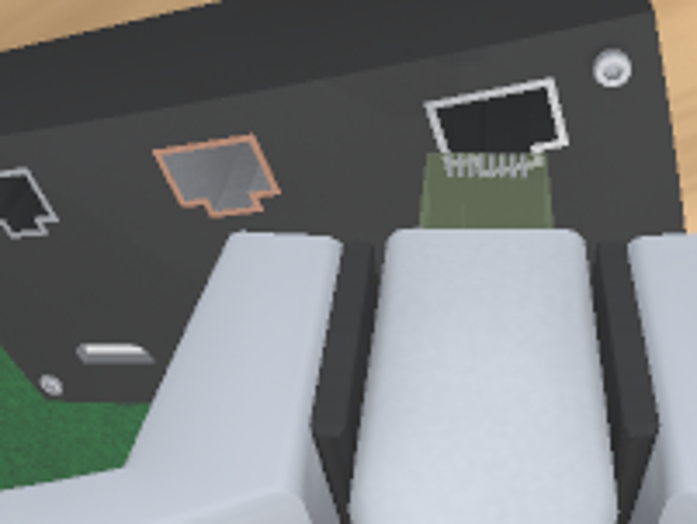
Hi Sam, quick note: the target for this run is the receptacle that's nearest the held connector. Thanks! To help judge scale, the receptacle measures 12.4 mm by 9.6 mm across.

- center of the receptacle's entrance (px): (497, 124)
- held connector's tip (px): (486, 178)
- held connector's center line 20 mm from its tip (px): (485, 330)
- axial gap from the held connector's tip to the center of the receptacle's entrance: 10.1 mm
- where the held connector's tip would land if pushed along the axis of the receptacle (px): (487, 121)
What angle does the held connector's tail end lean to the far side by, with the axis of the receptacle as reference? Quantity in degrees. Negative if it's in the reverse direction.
0
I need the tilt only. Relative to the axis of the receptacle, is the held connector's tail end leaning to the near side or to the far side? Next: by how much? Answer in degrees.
0°
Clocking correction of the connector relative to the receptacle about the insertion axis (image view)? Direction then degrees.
CCW 14 deg
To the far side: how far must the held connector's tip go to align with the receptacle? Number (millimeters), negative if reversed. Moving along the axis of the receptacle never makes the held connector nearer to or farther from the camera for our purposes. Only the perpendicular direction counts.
0.5
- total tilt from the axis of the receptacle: 0°
